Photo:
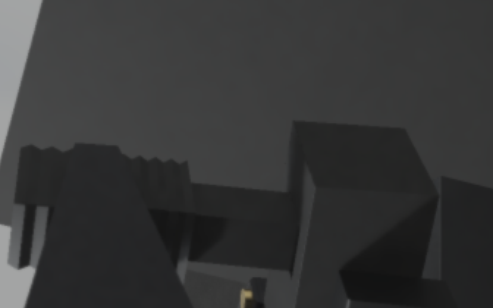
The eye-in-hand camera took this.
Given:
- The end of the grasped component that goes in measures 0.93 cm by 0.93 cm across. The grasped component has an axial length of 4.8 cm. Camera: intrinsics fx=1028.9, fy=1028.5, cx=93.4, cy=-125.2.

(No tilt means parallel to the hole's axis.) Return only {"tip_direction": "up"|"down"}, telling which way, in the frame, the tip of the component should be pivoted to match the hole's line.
{"tip_direction": "up"}
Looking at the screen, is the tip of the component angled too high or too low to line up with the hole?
Too low
